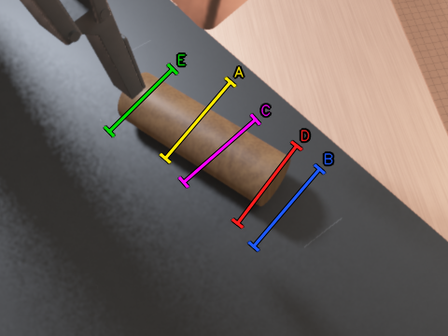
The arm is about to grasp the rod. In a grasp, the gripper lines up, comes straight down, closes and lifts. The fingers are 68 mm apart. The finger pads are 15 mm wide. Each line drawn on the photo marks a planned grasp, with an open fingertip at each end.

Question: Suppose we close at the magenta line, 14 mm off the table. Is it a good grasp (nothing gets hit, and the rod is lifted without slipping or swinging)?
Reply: Yes
